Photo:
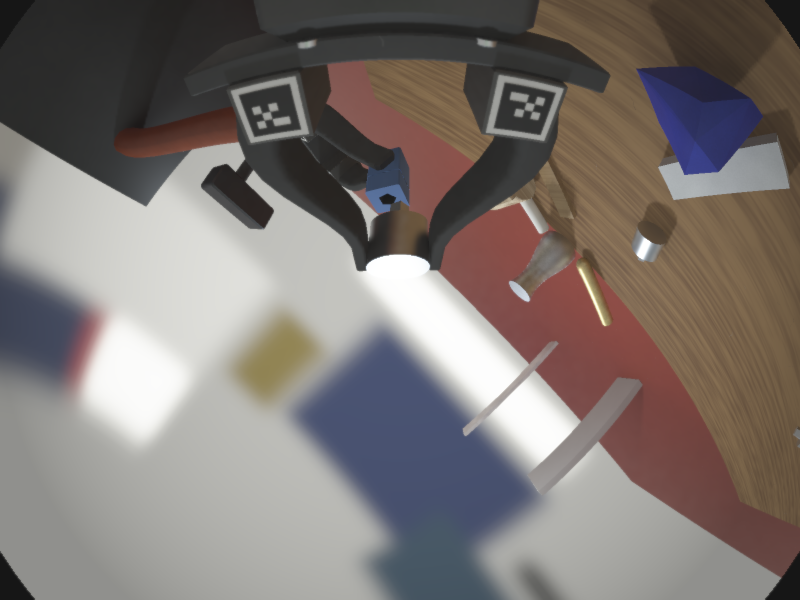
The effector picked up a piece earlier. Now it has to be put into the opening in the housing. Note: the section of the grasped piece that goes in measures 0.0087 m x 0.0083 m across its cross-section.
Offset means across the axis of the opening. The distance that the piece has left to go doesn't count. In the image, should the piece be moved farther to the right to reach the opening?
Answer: No

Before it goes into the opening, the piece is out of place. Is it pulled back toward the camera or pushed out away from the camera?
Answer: Pulled back

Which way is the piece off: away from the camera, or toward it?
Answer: toward

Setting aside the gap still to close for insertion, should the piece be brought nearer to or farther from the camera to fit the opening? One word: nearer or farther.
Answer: farther

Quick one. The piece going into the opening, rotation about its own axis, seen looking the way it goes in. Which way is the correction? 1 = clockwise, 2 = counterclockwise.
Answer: 2

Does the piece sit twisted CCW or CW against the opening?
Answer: It sits twisted 9° CW.
